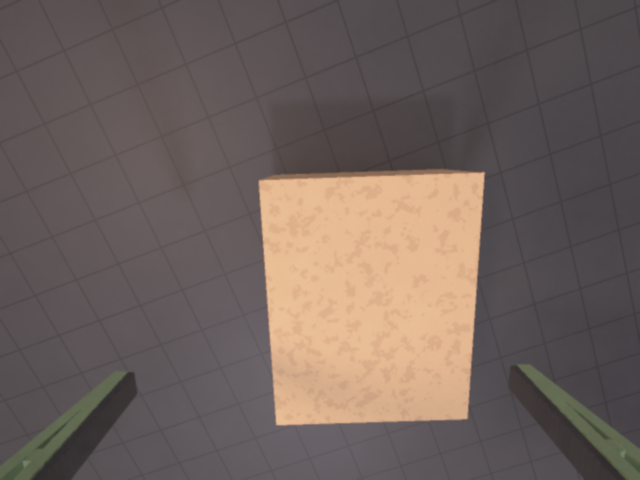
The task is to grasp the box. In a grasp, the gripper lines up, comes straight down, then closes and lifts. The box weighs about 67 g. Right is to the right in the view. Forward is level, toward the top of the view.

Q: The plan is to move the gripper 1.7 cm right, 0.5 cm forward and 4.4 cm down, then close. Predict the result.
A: It's held firmly, and lifts cleanly.

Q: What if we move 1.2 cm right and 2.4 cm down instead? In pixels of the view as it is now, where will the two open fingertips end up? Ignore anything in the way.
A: [206, 338] and [505, 333]

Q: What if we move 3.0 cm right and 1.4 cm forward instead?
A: [243, 333] and [627, 327]

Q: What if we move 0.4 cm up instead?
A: [129, 390] and [515, 384]

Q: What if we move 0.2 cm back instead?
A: [137, 387] and [507, 381]

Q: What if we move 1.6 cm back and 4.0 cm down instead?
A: [193, 355] and [449, 350]

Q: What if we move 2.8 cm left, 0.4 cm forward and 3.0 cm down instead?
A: [99, 320] and [386, 315]
